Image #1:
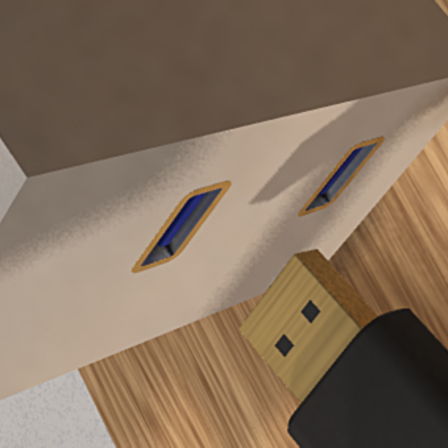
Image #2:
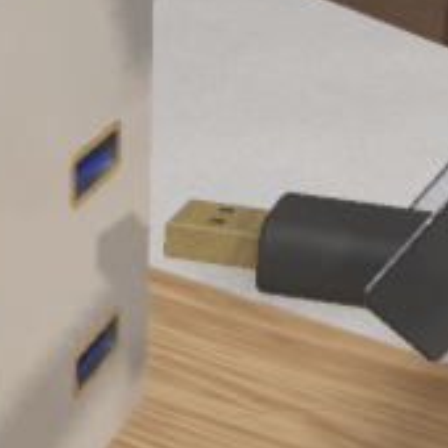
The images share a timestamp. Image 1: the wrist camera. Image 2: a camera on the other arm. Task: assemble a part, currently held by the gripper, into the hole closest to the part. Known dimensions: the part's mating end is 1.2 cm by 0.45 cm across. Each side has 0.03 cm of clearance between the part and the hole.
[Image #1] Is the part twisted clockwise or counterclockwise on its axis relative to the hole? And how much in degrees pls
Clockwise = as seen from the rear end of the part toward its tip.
11° clockwise
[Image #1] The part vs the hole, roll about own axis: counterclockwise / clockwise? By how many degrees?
11° clockwise
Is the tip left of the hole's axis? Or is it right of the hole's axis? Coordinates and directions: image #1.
right
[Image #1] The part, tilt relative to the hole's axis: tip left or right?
left
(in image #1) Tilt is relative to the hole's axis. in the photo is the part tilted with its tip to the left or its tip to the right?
left
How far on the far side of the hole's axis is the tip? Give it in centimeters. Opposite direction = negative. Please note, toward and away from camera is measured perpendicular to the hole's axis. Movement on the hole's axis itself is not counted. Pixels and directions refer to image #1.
0.47
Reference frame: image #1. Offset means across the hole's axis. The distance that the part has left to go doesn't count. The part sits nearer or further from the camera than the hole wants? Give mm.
Further, 4.7 mm.
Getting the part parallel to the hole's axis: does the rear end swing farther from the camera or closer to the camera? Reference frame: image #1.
farther
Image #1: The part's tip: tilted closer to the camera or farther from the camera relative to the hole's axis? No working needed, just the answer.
farther
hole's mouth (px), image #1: (181, 227)
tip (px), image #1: (277, 288)
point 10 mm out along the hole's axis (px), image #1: (231, 298)
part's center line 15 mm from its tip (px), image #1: (363, 387)
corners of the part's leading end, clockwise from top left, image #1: (294, 252), (317, 247), (260, 322), (236, 328)
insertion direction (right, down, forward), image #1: [-0.61, -0.73, 0.30]
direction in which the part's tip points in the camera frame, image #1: [-0.67, -0.65, 0.36]
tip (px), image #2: (176, 226)
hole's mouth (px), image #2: (96, 163)
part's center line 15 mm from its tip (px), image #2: (294, 243)
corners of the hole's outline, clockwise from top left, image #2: (74, 163), (117, 127), (117, 163), (74, 202)
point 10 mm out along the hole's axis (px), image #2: (171, 177)
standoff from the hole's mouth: 1.08 cm
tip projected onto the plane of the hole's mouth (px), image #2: (96, 210)
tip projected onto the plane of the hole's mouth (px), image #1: (223, 214)
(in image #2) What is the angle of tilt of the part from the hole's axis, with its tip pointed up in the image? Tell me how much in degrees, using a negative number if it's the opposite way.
-3
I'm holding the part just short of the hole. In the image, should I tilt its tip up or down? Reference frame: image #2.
Up
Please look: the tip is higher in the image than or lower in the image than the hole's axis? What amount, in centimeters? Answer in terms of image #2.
0.58 cm lower
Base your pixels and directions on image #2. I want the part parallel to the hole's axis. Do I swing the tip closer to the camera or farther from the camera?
farther
